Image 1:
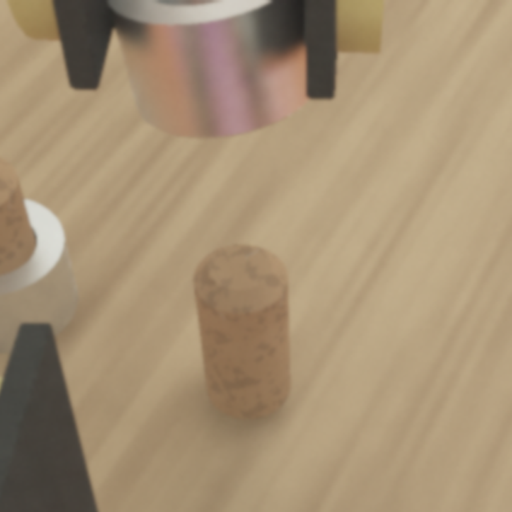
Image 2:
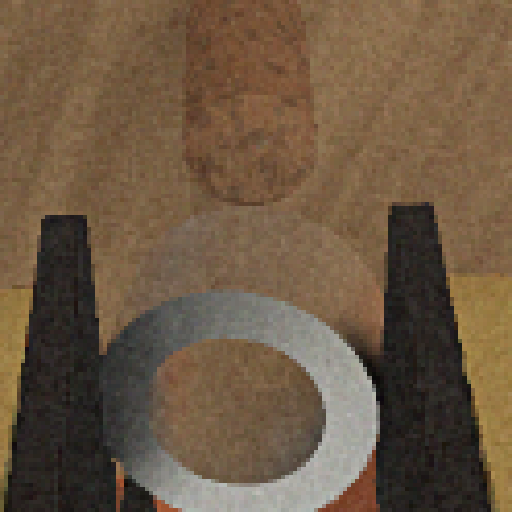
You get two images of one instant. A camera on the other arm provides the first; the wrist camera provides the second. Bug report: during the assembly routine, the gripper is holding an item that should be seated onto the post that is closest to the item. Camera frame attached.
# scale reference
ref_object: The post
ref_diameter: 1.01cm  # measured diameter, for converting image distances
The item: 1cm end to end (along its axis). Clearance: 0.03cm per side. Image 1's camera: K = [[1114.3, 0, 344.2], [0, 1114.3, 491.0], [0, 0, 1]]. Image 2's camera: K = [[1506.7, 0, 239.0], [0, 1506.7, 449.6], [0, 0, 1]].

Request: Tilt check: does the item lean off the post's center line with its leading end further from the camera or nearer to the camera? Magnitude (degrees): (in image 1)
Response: 9° nearer
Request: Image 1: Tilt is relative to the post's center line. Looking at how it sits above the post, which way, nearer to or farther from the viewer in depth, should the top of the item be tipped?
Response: Toward the viewer
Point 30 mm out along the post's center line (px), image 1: (220, 5)
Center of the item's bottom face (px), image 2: (256, 321)
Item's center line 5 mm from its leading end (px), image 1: (217, 37)
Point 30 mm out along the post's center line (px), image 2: (262, 446)
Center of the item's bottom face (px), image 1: (228, 90)
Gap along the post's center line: 20 mm
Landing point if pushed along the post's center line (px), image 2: (248, 144)
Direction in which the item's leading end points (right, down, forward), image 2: [0.13, -0.60, 0.79]
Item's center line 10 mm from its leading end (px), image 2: (235, 411)
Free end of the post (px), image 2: (250, 164)
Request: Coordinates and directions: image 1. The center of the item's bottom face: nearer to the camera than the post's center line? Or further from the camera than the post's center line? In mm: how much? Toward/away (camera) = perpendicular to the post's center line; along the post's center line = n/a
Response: 2 mm further
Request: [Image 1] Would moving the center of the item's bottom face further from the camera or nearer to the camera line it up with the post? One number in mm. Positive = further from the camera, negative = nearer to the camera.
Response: -2
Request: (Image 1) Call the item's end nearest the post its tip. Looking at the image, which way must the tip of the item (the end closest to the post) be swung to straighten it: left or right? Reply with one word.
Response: left
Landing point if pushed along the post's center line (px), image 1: (240, 253)
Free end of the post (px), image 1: (239, 266)
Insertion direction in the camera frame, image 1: [-0.02, 0.55, 0.83]
